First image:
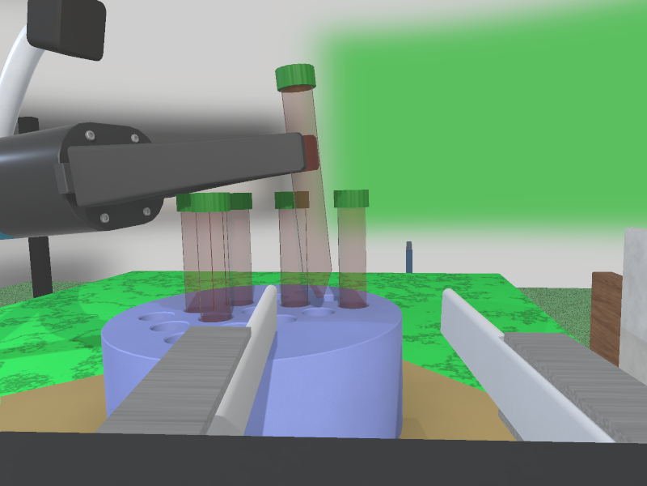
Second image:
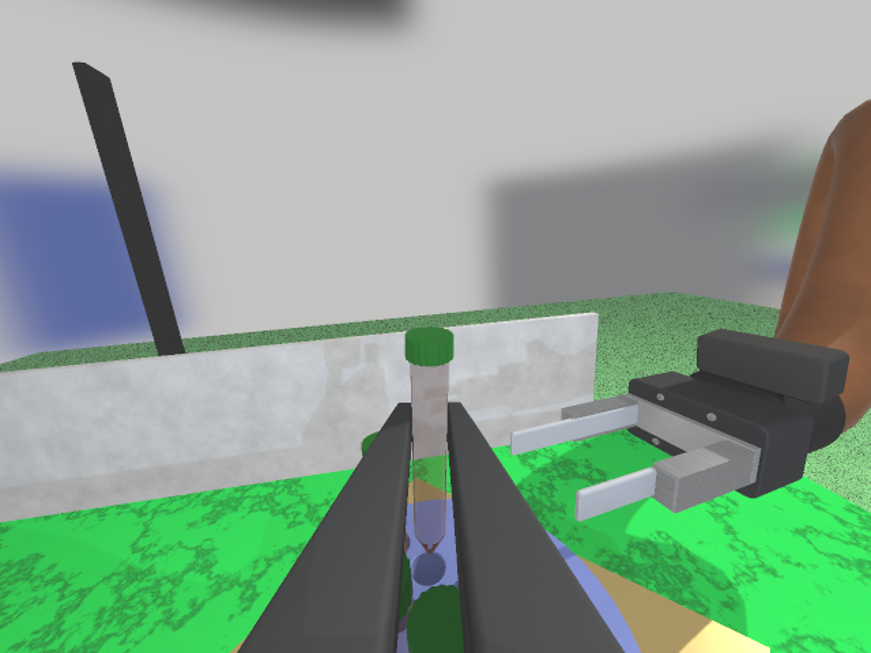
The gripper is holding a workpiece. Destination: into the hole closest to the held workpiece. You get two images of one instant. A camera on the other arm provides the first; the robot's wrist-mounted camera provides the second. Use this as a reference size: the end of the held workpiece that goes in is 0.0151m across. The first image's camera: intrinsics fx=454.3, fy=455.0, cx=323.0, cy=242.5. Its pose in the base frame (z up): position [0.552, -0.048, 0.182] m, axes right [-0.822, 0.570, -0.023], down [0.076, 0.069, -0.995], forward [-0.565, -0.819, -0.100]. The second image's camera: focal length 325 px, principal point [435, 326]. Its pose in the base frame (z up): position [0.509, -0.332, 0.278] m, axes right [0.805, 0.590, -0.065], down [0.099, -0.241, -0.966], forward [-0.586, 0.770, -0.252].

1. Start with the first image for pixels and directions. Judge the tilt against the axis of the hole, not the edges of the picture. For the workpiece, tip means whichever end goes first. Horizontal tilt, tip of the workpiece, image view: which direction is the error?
Right
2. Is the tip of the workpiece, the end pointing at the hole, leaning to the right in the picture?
Yes
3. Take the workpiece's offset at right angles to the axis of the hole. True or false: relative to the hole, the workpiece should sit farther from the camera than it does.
True
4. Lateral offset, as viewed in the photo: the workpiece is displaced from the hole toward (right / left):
Right
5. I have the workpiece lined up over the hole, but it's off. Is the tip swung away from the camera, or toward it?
Away from the camera.
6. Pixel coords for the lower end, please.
[320, 297]
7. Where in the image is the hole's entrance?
[318, 311]
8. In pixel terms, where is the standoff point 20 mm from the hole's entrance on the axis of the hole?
[317, 273]
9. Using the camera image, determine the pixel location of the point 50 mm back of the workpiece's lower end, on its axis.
[309, 199]
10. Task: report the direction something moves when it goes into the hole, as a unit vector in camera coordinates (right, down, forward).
[0.02, 0.99, 0.10]
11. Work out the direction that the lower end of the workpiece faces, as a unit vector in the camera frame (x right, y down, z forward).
[0.11, 0.98, 0.14]
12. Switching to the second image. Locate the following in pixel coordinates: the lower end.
[430, 550]
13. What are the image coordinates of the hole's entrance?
[427, 567]
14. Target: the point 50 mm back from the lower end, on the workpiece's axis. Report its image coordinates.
[429, 467]
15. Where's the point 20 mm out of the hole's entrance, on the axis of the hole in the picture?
[424, 534]
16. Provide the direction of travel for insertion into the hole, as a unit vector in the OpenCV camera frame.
[0.07, 0.97, 0.25]
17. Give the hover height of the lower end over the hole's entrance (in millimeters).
8 mm
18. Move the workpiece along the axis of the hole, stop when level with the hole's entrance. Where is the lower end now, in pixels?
[431, 563]
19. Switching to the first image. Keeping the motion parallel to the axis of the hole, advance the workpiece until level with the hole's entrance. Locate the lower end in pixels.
[320, 312]
